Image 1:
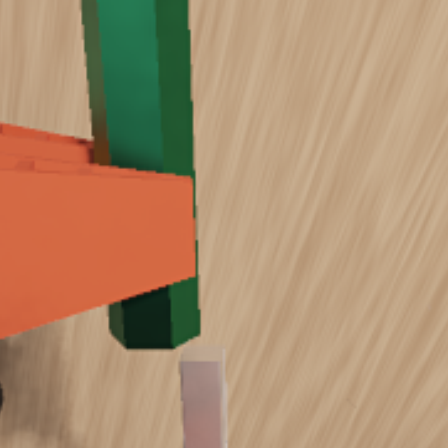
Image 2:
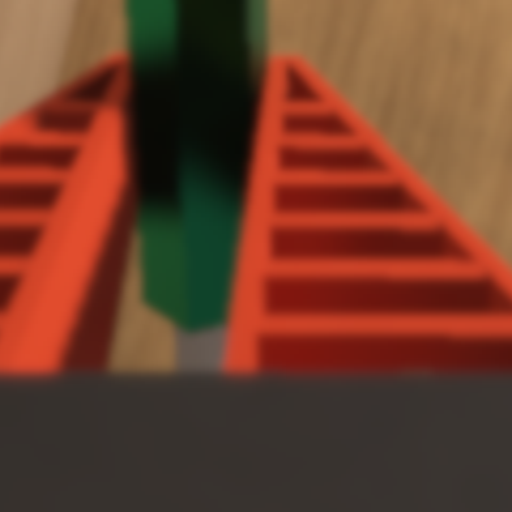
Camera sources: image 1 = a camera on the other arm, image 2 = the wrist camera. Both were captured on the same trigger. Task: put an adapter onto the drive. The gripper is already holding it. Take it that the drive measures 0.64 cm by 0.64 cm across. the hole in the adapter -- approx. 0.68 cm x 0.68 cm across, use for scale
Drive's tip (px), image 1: (202, 353)
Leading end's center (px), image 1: (155, 335)
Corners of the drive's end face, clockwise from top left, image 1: (184, 344), (225, 345), (221, 361), (178, 361)
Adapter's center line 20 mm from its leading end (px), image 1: (146, 198)
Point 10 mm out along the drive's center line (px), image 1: (200, 289)
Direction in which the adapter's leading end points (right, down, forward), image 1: [-0.01, 0.91, 0.43]
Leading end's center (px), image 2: (208, 292)
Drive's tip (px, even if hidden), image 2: (208, 276)
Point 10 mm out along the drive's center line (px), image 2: (206, 196)
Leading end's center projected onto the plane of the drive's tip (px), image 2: (209, 320)
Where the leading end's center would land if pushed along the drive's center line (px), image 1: (156, 357)
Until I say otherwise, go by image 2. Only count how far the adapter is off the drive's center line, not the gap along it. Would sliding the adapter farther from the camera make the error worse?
No
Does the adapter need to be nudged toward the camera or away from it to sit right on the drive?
Away from it
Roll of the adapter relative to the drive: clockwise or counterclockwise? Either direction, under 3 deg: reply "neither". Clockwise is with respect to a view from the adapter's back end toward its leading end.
neither
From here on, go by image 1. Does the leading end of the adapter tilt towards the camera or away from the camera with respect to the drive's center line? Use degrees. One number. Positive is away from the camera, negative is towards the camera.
0
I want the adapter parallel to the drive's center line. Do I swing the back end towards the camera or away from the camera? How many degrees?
0 deg
